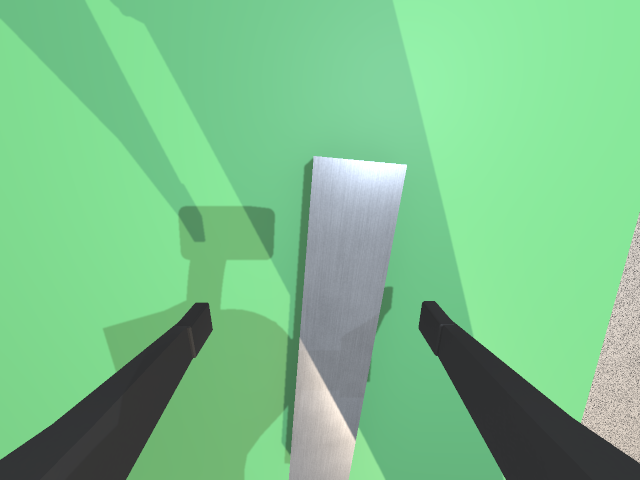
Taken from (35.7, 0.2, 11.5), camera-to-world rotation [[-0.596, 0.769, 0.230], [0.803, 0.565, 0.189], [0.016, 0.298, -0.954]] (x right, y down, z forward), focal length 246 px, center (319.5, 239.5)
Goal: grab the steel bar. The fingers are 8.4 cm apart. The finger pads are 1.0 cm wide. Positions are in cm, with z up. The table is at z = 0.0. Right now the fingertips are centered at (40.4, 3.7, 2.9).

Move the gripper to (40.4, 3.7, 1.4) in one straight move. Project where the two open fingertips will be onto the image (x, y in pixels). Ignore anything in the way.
(224, 296) and (406, 295)

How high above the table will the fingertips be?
1.4 cm

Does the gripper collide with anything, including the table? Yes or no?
No
